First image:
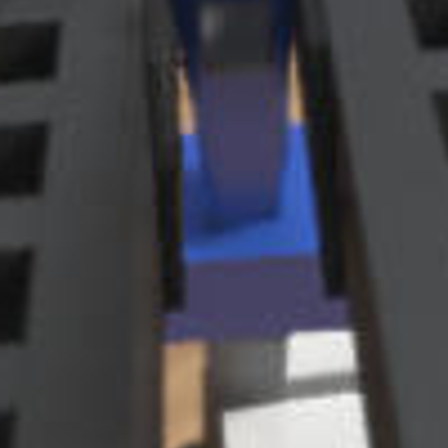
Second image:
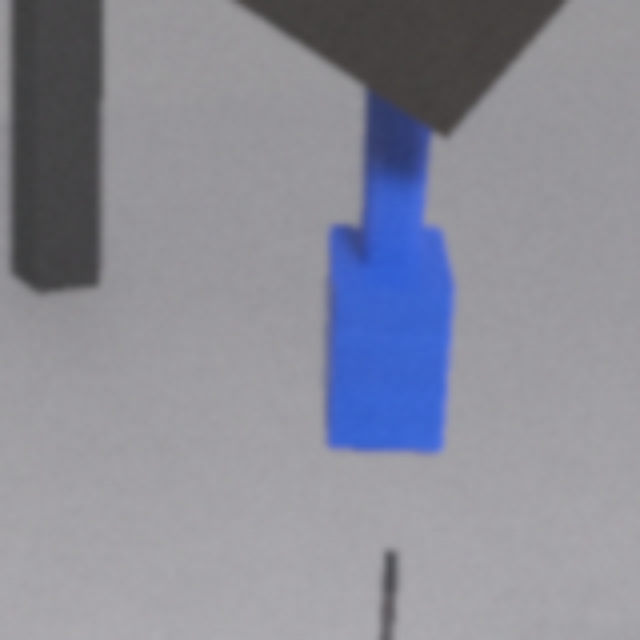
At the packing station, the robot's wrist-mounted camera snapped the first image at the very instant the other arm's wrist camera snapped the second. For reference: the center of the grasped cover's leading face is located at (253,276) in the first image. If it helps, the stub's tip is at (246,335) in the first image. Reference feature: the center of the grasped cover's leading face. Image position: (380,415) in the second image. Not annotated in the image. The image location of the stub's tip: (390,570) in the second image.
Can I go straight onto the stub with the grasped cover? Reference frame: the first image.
No. Tilt the grasped cover's rear end 3° right, pivoting on its leading end. Twist it 3° clockwise, as seen from its rear end. Shift the grasped cover 1.4 mm to the far side. Then guide it straight on.
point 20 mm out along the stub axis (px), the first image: (255,195)
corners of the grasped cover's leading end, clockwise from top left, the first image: (148,222), (348,206), (361,331), (154,348)
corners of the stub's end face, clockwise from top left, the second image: (384,550), (397,550), (397,592), (383,591)
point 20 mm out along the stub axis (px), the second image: (408,312)
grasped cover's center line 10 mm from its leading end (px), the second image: (388,276)
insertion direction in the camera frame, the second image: [0.01, 0.89, 0.46]
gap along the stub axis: 12.3 mm
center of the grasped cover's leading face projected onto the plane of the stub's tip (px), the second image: (370,569)
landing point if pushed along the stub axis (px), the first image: (247,357)
